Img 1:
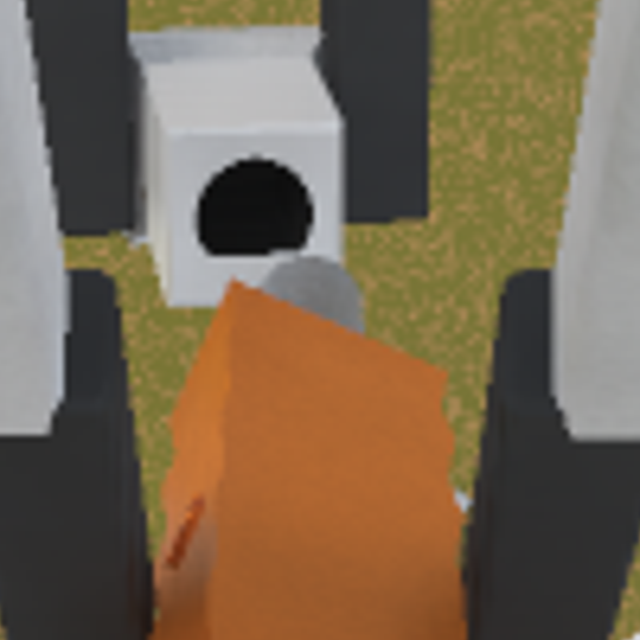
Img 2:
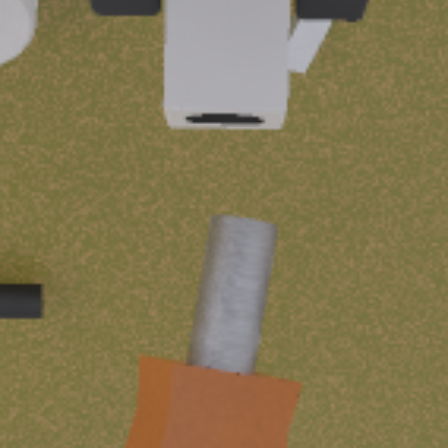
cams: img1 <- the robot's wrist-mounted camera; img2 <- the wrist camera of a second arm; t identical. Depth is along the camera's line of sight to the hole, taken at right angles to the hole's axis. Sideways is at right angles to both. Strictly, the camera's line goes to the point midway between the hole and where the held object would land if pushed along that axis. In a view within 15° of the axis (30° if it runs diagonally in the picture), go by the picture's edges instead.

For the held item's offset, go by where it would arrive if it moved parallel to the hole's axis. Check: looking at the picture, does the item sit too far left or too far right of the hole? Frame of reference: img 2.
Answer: Too far right
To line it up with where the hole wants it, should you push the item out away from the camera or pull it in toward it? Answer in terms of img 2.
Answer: Pull in
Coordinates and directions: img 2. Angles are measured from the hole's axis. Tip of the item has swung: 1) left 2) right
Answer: 2
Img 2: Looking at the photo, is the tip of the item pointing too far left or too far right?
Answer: It's pointing too far right.
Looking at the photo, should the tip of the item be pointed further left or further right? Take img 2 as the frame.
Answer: It should be pointed further left.
